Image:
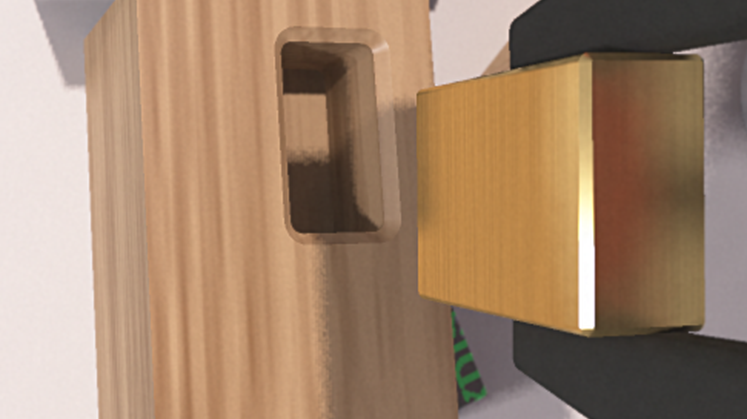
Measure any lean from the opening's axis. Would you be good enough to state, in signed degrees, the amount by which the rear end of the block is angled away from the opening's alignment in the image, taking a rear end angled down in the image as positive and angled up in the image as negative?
+5.3°
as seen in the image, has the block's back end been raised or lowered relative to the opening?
it's been lowered.
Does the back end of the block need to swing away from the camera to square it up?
Yes
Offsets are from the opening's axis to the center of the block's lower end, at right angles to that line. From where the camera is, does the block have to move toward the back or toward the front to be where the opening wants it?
front
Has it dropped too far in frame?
Yes
